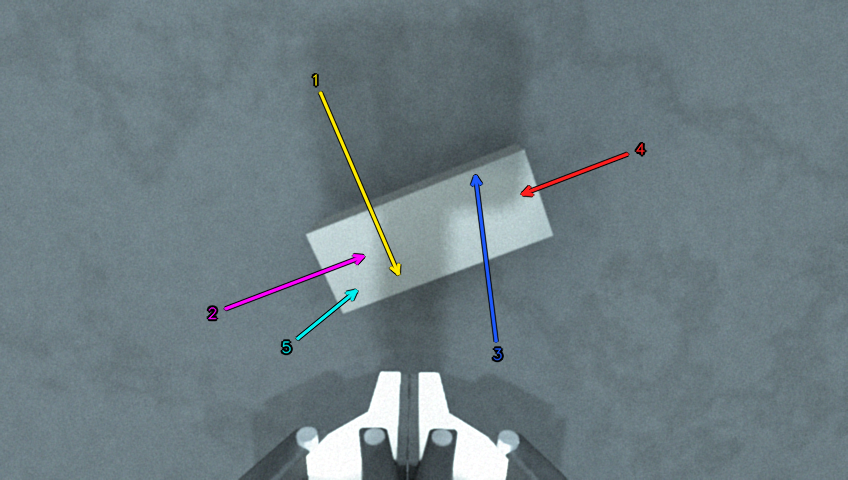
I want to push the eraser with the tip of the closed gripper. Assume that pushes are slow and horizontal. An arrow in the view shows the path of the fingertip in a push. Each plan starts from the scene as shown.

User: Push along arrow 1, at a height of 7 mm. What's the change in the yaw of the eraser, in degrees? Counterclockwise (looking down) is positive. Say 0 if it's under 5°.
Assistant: 51

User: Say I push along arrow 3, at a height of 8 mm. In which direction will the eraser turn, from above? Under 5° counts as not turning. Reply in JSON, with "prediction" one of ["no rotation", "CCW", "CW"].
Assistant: {"prediction": "CCW"}
